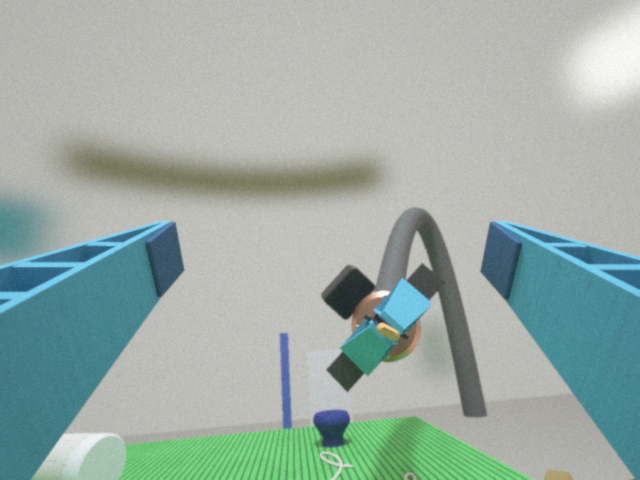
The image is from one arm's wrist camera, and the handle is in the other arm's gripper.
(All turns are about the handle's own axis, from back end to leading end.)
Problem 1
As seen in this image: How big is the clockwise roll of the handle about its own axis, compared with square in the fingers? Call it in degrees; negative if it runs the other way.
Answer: -17
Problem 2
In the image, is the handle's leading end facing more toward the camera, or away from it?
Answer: toward
